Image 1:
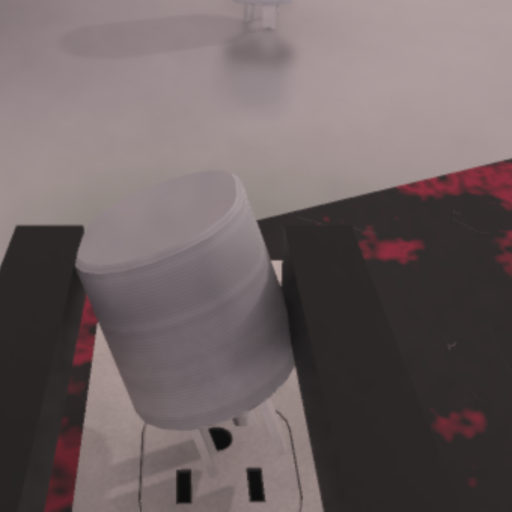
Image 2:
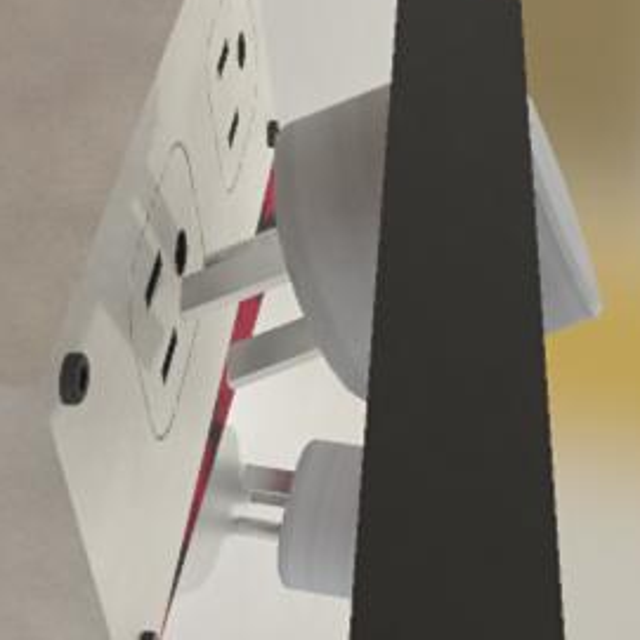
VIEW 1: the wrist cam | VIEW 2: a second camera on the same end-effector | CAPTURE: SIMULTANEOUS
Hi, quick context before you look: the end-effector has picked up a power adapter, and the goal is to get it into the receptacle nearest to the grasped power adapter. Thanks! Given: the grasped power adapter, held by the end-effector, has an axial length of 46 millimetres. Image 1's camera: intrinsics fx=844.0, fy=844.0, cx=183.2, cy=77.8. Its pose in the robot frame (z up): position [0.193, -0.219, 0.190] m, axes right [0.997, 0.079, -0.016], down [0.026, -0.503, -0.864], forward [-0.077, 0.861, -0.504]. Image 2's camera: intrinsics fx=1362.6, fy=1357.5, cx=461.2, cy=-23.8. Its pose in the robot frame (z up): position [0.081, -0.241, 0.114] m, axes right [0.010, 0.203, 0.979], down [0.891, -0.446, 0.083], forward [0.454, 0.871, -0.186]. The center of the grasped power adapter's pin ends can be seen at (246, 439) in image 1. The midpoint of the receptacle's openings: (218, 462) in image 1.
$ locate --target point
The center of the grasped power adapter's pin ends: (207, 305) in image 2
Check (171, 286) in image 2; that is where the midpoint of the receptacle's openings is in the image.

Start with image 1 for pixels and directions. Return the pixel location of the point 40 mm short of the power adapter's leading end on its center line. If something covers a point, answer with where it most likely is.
(170, 245)

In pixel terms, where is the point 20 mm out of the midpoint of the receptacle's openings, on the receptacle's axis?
(217, 373)

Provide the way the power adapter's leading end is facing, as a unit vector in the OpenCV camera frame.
[0.35, 0.92, 0.17]

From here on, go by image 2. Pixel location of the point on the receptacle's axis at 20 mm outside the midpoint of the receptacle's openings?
(334, 287)

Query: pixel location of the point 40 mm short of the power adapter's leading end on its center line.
(504, 190)

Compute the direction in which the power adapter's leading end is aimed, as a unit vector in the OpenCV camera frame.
[-0.92, 0.37, 0.08]

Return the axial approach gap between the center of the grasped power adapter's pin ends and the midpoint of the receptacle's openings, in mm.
3.3 mm

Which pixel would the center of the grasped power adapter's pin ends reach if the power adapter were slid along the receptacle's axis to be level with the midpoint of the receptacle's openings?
(180, 305)

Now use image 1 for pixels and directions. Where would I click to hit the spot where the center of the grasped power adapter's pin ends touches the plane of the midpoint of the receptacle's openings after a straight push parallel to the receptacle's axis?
(246, 453)

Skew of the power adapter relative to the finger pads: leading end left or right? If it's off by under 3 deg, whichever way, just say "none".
right

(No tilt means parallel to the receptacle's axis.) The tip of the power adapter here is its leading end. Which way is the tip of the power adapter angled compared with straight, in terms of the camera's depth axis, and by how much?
Toward the camera, 8.9°

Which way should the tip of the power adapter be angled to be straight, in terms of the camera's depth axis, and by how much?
Away from the camera, 8.9°

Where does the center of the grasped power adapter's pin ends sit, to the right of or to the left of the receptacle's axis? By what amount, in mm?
right, 5.2 mm

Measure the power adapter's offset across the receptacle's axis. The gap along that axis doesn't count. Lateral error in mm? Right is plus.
5.2 mm

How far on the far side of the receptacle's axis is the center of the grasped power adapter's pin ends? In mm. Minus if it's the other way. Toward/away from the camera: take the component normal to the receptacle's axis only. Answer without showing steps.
+2.5

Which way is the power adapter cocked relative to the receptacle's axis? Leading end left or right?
right

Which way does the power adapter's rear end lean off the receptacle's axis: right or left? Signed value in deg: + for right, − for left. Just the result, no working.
-19.8

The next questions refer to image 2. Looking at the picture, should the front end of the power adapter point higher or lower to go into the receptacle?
higher
